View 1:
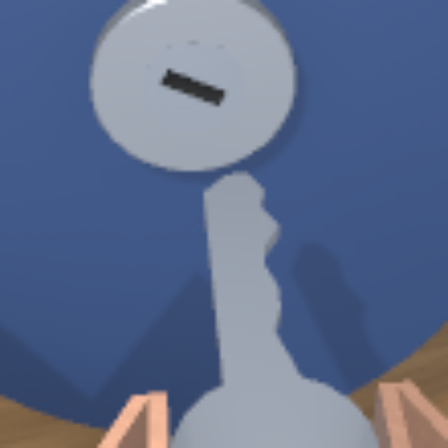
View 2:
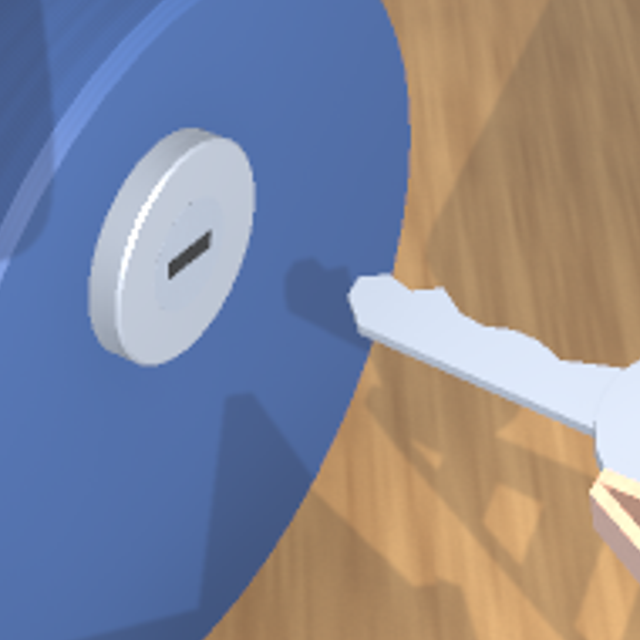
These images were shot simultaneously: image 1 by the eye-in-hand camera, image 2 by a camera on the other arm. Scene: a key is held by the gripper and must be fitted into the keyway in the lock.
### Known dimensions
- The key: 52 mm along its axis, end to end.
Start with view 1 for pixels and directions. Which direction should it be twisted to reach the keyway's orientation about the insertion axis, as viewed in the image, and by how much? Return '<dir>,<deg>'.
clockwise,27
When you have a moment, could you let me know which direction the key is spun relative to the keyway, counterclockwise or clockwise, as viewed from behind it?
Counterclockwise
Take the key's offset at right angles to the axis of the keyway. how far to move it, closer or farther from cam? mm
closer, 2.4 mm
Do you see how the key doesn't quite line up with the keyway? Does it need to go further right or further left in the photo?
It needs to go further left.
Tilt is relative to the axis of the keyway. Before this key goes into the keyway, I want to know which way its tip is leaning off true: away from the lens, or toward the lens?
Toward the lens
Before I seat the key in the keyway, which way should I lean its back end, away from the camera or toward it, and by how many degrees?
Toward the camera, by 7 degrees.
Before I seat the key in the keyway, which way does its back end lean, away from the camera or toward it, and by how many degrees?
Away from the camera, by 7 degrees.
